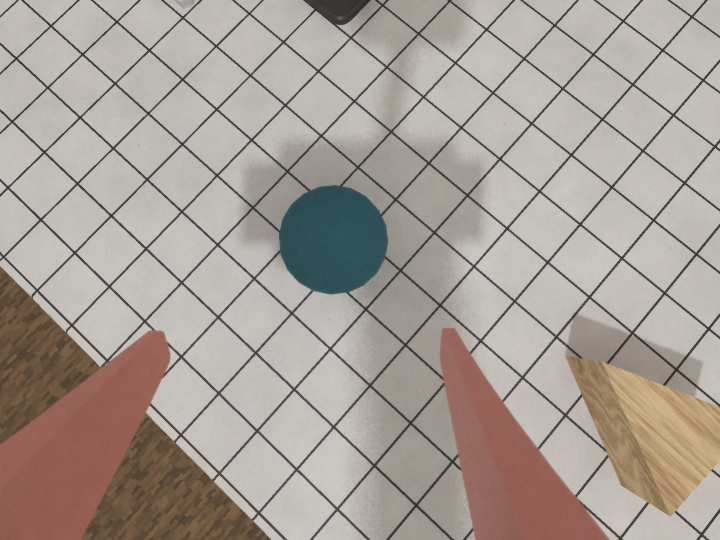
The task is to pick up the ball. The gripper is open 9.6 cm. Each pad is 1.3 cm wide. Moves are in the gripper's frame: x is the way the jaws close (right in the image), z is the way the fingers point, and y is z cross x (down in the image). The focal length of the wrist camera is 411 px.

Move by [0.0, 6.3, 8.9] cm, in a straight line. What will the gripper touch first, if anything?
Nothing

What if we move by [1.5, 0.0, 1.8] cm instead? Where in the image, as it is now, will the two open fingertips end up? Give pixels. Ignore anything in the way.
[223, 314] and [470, 312]

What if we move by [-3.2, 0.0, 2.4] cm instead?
[115, 307] and [351, 305]

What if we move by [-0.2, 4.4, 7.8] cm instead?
[241, 321] and [409, 319]

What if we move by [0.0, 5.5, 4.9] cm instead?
[232, 370] and [417, 369]

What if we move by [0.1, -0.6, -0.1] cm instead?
[164, 332] and [444, 330]
